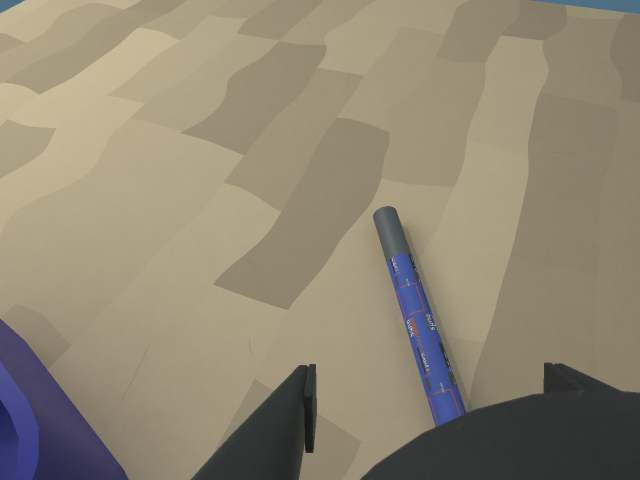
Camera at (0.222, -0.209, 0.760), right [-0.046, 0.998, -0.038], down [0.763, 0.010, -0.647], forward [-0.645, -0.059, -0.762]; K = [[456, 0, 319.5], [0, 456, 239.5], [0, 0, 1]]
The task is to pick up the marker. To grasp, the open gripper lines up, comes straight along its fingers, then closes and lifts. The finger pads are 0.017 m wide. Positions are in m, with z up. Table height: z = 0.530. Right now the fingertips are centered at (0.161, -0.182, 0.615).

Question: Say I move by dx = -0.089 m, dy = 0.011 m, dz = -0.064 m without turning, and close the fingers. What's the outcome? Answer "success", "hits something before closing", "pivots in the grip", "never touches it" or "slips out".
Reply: slips out

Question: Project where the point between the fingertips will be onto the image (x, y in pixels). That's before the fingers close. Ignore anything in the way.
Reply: (415, 279)

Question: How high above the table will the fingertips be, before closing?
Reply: 0.021 m

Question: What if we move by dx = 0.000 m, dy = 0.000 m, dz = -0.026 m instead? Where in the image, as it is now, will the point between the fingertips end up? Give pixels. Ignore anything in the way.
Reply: (418, 416)

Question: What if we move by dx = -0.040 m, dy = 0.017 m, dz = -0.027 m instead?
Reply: (448, 322)

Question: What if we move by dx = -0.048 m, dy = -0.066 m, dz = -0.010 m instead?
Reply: (253, 281)
